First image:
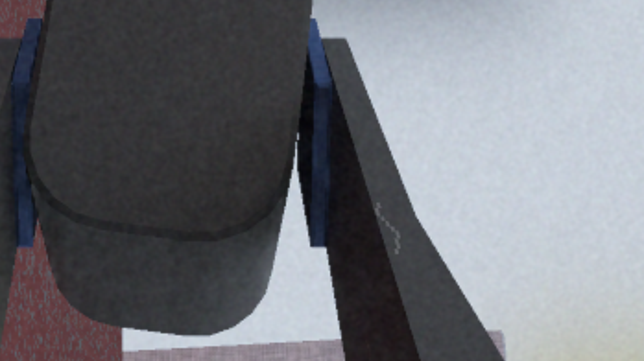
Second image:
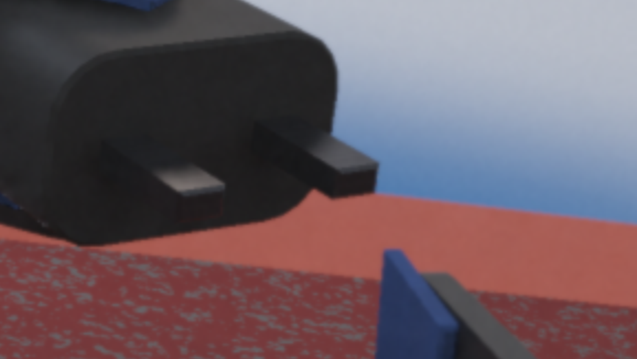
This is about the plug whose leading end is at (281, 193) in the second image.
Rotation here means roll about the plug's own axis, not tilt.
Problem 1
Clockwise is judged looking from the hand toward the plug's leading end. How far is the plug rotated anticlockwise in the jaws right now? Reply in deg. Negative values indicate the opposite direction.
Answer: -7.8
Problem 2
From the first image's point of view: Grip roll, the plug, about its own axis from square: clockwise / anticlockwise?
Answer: Clockwise
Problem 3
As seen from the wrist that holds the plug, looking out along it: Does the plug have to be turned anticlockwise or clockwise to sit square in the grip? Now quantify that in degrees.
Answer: Anticlockwise, 7.8 degrees
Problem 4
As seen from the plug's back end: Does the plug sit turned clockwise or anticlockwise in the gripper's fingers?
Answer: Clockwise
